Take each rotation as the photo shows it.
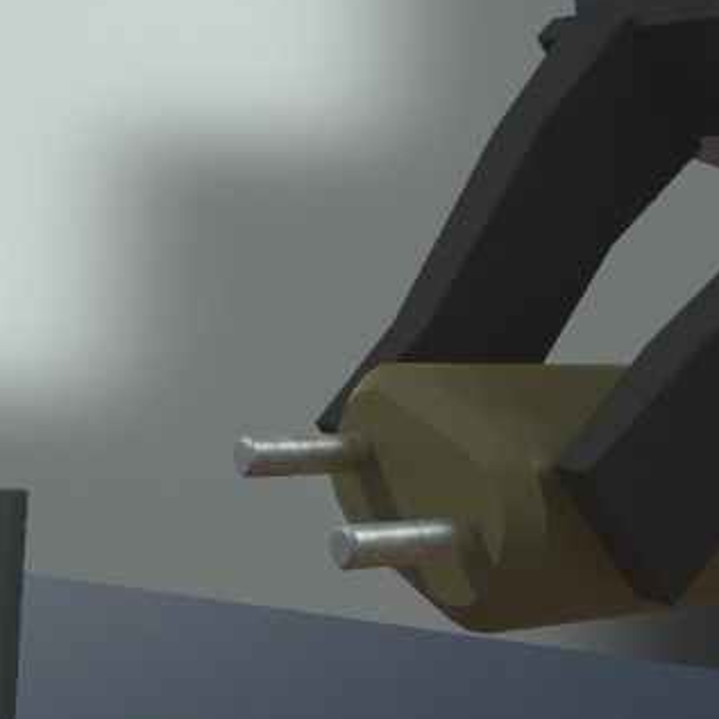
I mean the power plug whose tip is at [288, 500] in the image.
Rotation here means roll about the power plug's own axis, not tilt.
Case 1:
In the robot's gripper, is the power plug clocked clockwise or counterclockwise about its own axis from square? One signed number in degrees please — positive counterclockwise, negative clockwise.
-20

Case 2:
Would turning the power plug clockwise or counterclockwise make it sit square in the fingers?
Counterclockwise
